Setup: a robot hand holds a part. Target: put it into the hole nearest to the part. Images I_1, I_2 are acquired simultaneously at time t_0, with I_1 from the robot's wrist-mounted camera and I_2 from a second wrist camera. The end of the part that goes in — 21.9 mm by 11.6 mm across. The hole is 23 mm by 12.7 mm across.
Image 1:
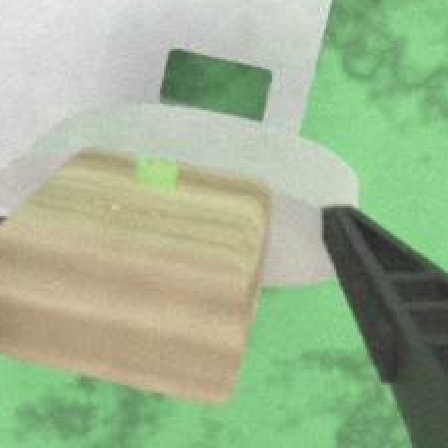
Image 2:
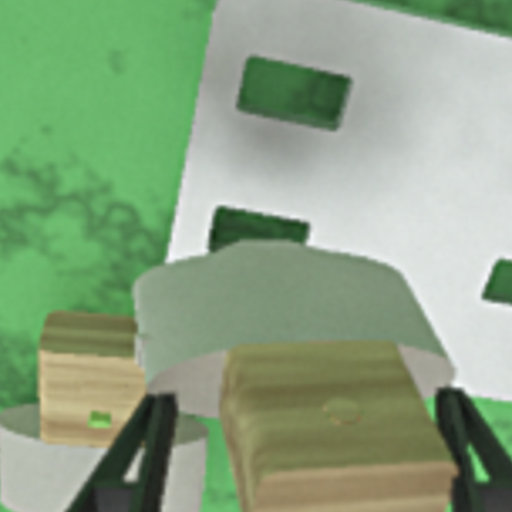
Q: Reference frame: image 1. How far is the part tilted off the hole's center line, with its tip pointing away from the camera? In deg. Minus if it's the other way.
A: 2
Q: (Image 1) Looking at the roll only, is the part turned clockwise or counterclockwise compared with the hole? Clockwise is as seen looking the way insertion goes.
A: Counterclockwise
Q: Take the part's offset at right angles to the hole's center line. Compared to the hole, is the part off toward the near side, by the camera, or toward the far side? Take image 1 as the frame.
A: Toward the far side, 6 mm.
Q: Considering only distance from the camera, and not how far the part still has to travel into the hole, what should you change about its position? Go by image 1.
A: Move it closer to the camera
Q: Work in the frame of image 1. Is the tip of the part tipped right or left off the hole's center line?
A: Right
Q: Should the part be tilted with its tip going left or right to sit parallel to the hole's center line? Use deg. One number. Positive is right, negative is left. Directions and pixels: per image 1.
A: -10
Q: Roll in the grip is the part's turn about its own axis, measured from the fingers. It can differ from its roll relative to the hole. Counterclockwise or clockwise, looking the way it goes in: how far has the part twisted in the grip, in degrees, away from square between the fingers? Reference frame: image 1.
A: clockwise, 8 degrees
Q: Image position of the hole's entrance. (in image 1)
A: (215, 86)
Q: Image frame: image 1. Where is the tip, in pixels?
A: (213, 138)
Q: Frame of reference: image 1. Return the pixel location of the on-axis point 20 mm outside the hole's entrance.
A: (216, 113)
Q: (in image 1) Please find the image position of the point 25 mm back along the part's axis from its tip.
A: (189, 178)
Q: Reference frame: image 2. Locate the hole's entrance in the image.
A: (258, 237)
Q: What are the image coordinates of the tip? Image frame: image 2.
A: (262, 250)
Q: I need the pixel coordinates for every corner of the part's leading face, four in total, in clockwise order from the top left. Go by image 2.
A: (241, 240), (285, 240), (282, 260), (238, 260)
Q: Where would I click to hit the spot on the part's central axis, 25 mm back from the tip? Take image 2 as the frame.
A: (286, 319)
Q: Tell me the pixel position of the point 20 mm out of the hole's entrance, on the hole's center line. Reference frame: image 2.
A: (260, 284)
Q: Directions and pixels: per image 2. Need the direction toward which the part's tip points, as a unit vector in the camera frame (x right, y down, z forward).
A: [-0.22, -0.59, 0.78]
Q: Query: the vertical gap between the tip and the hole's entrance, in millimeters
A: 16
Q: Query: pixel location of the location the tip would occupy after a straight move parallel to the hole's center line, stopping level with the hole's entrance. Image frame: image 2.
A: (260, 213)
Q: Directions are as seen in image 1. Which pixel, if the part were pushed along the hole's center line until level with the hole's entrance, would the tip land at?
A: (213, 114)
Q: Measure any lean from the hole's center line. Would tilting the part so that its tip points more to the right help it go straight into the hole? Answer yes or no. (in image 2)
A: yes
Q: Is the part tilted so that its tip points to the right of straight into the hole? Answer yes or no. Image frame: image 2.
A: no
